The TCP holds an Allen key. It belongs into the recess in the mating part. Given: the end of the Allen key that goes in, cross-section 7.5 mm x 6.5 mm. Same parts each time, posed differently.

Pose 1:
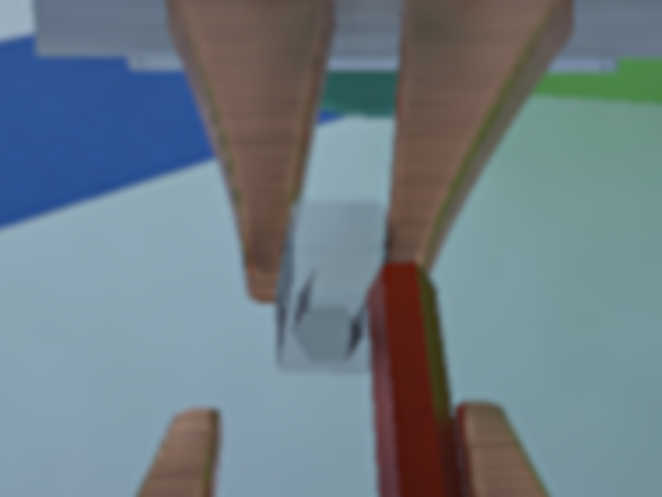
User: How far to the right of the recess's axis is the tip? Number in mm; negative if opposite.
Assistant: 7.4
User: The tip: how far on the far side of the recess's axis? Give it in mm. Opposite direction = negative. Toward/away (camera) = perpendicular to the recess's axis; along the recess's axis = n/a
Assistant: -7.3
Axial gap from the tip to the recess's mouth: 1.4 mm

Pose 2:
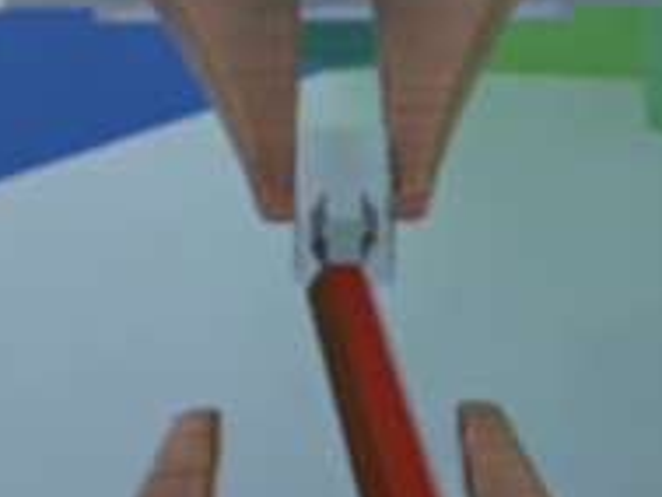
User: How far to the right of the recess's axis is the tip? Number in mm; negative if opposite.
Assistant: -0.7
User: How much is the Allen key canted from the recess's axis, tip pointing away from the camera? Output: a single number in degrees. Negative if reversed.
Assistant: -0.5
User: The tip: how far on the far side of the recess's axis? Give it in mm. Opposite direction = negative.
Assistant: -1.5
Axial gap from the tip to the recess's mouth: 12.1 mm

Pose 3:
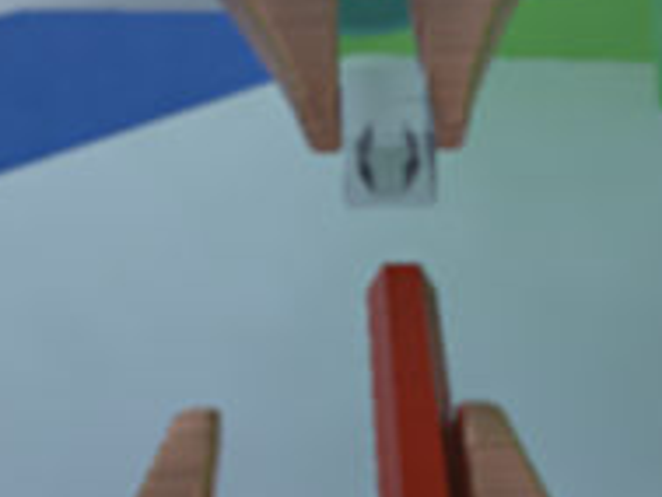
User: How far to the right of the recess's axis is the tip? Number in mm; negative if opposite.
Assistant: 0.0
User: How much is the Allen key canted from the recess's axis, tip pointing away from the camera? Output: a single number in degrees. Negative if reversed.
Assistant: 0.0
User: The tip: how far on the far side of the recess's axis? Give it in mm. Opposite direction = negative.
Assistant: 0.0
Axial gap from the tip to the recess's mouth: 29.6 mm

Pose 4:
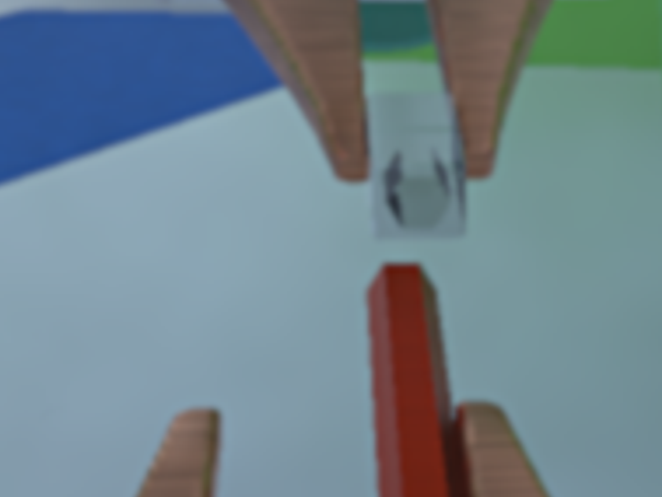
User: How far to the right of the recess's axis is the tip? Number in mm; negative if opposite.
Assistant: -3.1
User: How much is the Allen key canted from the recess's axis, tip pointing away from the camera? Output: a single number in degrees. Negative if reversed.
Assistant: 0.0
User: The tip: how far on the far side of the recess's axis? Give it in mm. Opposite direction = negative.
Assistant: -2.4
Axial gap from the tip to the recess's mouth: 24.9 mm

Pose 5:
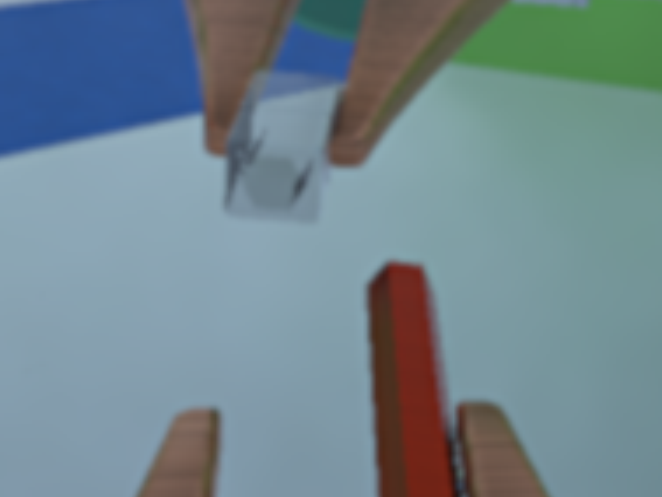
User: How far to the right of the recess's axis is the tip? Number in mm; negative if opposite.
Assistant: 16.5
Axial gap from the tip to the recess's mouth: 21.5 mm

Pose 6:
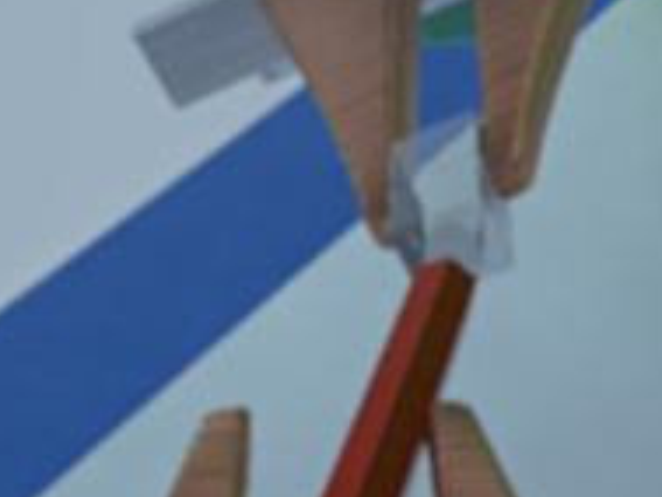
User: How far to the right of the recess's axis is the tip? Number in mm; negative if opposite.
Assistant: -0.5
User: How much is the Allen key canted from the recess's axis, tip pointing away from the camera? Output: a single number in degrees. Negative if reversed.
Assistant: 0.8
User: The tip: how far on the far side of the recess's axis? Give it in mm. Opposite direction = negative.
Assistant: -1.3
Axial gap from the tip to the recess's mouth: 9.5 mm

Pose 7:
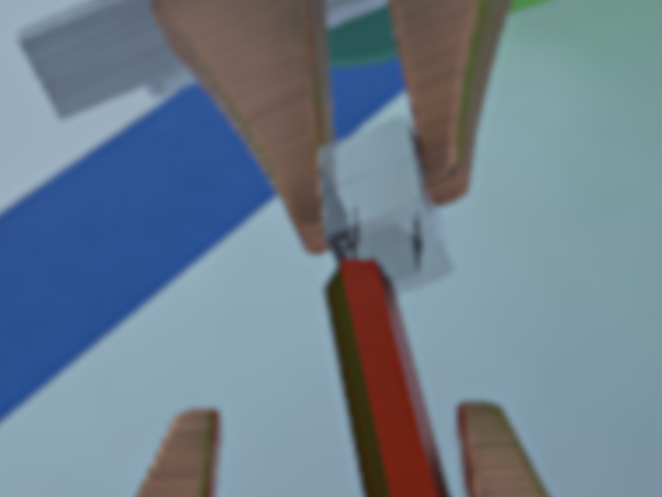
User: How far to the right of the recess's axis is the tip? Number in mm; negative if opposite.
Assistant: -3.7
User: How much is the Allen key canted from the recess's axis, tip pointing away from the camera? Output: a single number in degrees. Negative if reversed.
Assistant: -1.3
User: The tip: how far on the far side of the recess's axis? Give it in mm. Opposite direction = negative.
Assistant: 1.2
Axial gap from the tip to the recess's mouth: 3.2 mm

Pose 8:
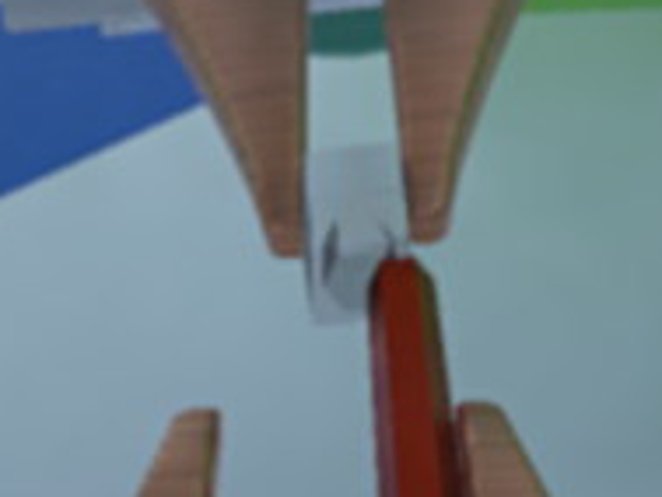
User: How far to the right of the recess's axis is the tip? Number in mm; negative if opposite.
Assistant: 4.2
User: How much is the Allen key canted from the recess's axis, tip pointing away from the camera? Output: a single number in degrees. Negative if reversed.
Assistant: 0.6
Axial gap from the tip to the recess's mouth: 0.2 mm
